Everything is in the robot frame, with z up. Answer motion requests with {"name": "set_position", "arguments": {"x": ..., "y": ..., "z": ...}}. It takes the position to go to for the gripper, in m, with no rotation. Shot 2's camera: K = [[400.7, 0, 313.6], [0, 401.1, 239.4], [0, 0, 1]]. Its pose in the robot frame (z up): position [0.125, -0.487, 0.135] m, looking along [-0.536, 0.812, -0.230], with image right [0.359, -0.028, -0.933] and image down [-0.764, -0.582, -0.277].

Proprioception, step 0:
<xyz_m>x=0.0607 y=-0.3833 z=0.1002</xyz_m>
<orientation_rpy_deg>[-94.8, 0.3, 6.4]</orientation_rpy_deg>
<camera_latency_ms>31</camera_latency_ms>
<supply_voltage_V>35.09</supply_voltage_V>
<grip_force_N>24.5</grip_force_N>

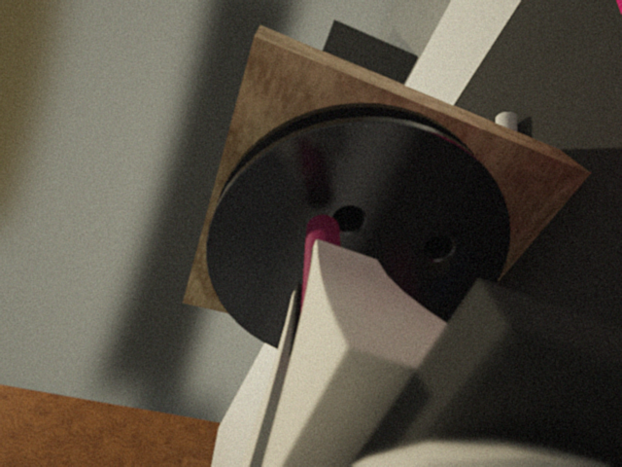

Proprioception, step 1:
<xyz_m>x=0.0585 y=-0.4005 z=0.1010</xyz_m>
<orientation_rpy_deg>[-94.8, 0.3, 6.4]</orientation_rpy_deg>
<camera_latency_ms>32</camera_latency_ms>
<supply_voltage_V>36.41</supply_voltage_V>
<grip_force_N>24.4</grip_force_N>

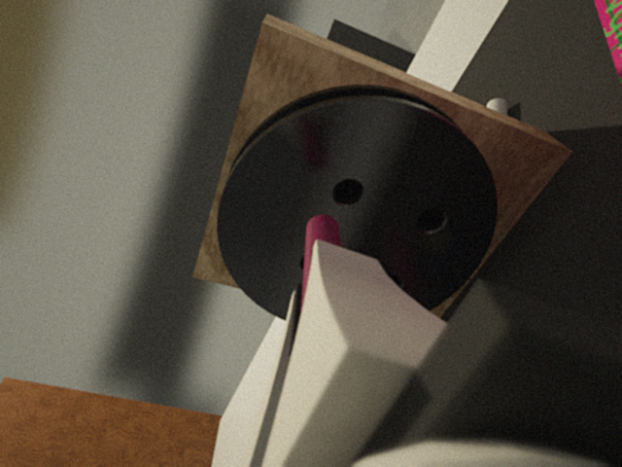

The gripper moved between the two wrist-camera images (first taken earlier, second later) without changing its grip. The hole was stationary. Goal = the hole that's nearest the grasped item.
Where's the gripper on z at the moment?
0.1010 m
